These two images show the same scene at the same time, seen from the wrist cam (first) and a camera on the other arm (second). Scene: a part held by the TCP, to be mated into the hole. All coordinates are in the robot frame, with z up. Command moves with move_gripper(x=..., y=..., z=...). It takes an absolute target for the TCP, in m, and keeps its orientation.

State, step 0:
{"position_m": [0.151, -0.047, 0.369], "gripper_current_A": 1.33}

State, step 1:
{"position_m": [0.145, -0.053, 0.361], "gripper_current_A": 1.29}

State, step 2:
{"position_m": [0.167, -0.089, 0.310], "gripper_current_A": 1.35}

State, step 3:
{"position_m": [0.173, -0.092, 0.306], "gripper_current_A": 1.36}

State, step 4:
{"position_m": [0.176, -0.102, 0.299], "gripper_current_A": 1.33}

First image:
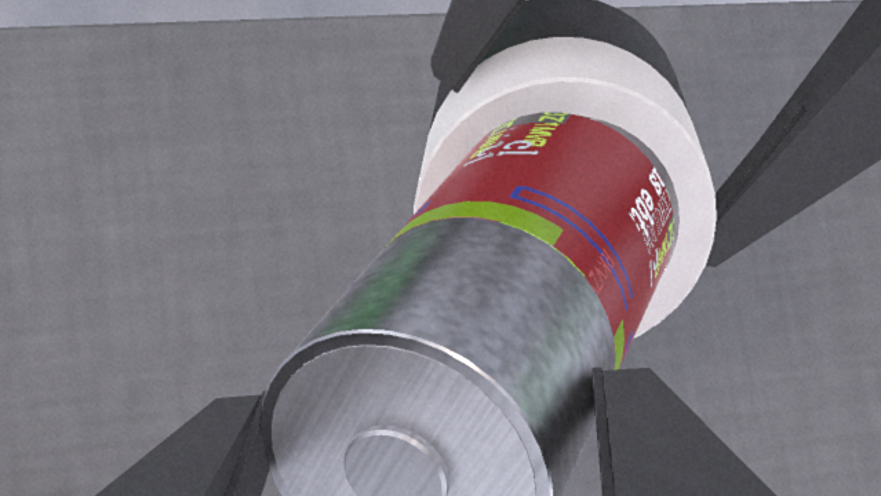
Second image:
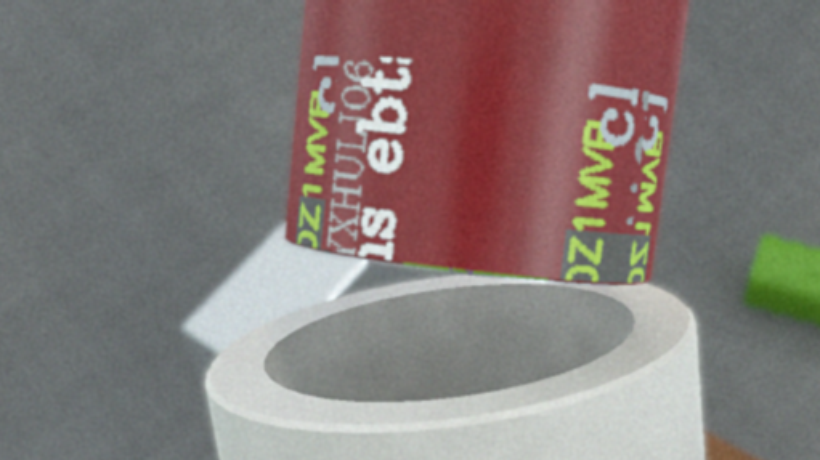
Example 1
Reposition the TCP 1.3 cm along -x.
move_gripper(x=0.163, y=-0.102, z=0.299)
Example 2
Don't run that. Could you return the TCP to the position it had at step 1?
move_gripper(x=0.145, y=-0.053, z=0.361)
